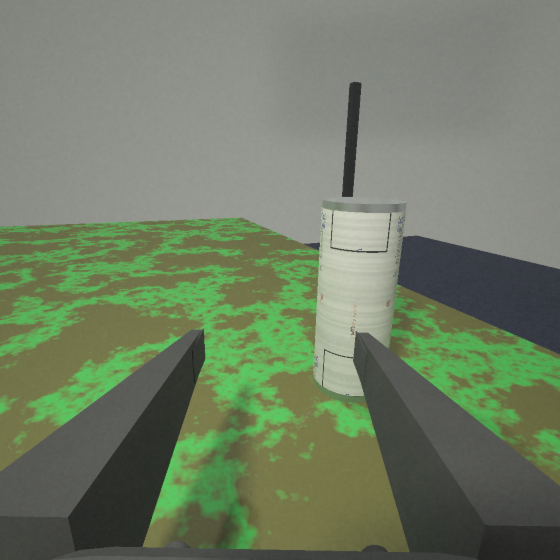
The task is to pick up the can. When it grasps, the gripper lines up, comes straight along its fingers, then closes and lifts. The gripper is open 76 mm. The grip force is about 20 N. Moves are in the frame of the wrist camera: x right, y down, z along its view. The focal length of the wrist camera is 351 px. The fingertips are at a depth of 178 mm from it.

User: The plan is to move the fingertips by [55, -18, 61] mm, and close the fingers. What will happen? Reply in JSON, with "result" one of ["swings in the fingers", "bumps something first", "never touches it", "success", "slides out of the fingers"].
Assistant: {"result": "success"}

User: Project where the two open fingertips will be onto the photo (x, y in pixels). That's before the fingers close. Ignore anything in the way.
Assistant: [303, 300] and [415, 302]

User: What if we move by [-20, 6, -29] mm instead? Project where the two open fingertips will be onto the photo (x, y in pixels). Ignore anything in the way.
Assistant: [142, 370] and [320, 373]
